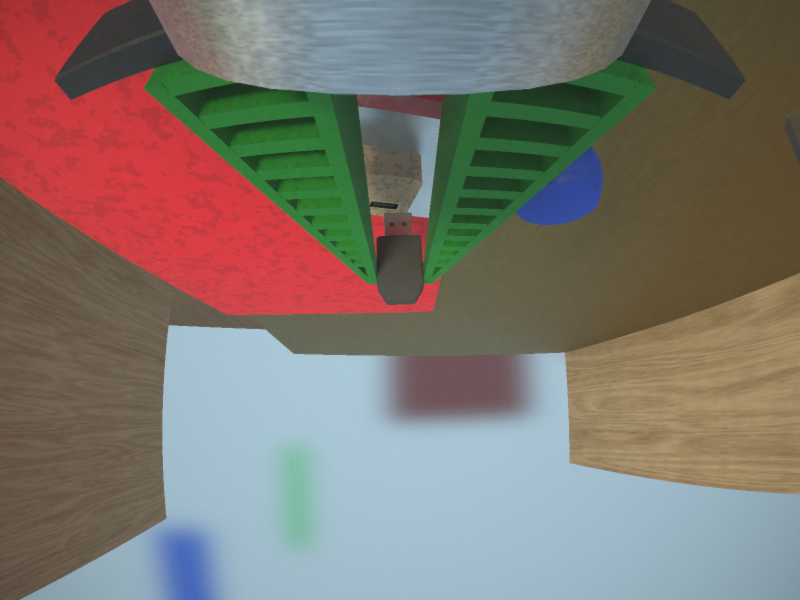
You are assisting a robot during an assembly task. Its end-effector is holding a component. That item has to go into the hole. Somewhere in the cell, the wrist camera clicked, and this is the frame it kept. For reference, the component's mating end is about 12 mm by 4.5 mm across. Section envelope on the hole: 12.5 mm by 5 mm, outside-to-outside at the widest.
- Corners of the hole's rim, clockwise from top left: [371, 201], [399, 204], [396, 209], [369, 206]
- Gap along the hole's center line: 5.7 mm

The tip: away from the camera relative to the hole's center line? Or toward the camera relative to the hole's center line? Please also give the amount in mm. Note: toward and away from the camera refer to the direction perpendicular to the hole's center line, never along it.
Toward, 1.4 mm

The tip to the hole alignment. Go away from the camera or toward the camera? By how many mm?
Away, 1.4 mm
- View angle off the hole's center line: 60°

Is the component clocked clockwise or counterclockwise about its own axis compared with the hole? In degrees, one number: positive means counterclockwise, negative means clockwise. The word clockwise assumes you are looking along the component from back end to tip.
+14

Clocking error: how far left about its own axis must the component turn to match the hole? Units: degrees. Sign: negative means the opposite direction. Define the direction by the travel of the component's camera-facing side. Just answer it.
-14
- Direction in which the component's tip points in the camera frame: [-0.04, -0.96, 0.27]

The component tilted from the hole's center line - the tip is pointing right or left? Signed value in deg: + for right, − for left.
-1
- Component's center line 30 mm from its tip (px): [400, 280]
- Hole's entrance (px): [384, 205]
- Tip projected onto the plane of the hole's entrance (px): [397, 203]
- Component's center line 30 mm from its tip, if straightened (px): [398, 280]
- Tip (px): [397, 214]

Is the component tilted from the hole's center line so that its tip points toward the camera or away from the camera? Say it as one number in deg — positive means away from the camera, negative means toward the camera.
0
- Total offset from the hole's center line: 6.1 mm
